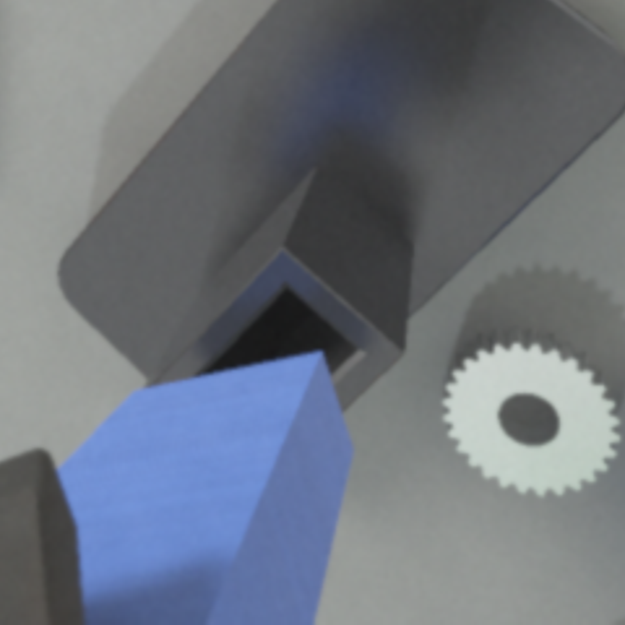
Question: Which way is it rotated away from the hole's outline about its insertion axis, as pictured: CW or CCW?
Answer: CW
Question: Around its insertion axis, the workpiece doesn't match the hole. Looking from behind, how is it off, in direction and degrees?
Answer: Clockwise by 31°
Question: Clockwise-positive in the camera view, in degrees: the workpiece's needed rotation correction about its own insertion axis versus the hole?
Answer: -31°
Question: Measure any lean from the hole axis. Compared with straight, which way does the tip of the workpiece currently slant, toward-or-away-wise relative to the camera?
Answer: Away from the camera
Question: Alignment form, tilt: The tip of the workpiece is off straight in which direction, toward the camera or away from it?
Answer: The tip is off straight by 10° away from the camera.
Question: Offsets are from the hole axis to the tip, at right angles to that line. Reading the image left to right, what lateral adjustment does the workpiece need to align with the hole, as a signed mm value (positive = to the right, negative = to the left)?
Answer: +1.2 mm
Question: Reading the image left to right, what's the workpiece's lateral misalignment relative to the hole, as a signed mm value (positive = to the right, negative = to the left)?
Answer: -1.2 mm
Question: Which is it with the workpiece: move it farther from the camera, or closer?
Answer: Move it farther from the camera, 0.8 mm.
